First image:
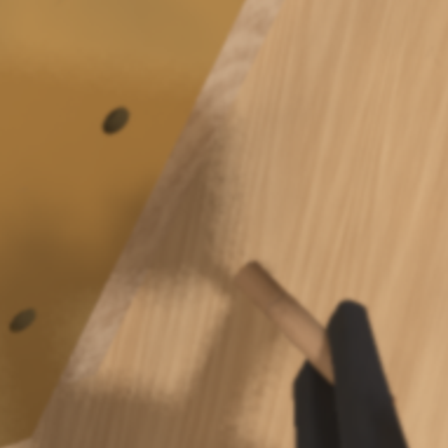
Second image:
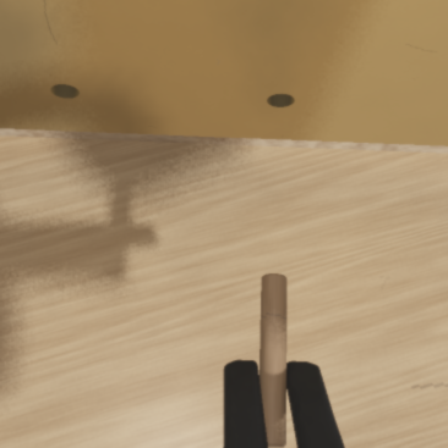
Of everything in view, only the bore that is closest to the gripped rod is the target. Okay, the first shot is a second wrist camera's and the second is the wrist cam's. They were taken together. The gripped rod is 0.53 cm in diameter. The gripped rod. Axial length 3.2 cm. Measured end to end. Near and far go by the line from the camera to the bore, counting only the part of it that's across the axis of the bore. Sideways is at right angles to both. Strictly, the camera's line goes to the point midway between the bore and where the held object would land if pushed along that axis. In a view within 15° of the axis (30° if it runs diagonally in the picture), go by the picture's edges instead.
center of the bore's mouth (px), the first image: [116, 120]
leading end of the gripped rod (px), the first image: [245, 271]
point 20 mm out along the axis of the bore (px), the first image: [178, 179]
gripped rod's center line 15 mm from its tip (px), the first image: [306, 333]
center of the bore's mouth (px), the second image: [280, 100]
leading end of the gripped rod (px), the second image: [274, 276]
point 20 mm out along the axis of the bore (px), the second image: [282, 178]
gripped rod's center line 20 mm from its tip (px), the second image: [272, 378]
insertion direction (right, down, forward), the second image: [0.01, -0.91, 0.42]
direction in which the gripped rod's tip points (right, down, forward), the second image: [0.04, -0.91, 0.42]
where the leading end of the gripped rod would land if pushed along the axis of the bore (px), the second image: [271, 93]
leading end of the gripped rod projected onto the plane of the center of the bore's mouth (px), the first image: [98, 131]
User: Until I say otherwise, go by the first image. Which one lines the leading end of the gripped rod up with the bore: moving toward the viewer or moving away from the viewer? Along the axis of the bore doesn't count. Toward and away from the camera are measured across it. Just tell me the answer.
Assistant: away
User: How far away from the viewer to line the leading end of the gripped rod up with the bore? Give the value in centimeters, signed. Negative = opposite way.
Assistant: 0.1
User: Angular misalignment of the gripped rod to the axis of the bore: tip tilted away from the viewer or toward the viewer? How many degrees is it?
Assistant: 1° toward
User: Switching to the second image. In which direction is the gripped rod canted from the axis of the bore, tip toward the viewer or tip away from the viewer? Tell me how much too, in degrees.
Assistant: 0°
